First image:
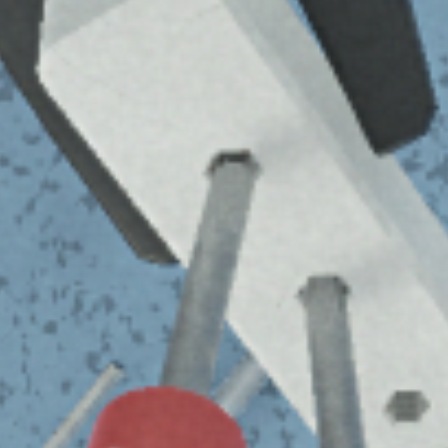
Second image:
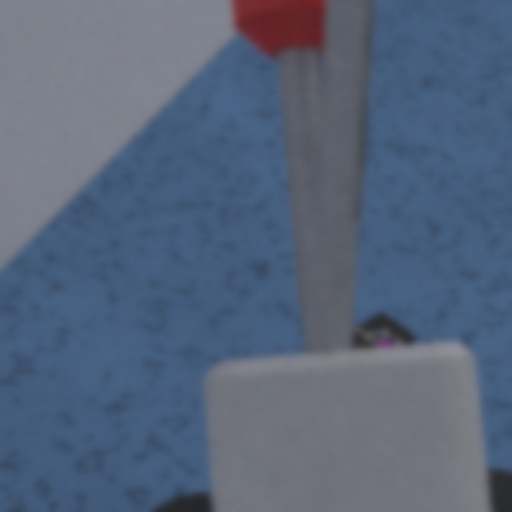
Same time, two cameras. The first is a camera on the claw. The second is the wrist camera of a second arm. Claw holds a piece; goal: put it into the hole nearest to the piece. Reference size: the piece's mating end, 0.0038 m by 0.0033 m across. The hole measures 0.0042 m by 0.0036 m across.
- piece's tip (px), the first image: (233, 177)
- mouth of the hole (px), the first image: (232, 171)
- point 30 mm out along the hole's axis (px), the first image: (245, 390)
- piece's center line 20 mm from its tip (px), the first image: (199, 319)
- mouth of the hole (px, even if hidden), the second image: (330, 362)
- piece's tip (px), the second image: (329, 353)
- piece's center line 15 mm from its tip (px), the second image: (341, 155)
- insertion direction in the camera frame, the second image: [0.09, 0.99, -0.14]
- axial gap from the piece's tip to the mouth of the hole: 0.7 mm
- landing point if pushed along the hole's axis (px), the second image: (330, 362)
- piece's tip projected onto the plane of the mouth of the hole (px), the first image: (233, 172)

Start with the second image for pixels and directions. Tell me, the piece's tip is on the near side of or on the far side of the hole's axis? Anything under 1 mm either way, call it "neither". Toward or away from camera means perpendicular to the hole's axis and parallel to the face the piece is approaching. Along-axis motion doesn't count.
neither

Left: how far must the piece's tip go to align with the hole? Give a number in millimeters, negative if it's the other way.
0.0

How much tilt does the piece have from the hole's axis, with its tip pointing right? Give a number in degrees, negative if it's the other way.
-9

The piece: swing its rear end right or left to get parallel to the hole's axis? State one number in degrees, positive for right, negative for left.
-9

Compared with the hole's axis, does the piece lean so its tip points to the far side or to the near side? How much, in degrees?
far side, 4 deg

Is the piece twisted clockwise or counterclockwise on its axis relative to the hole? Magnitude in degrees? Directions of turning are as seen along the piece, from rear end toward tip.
clockwise, 8 deg
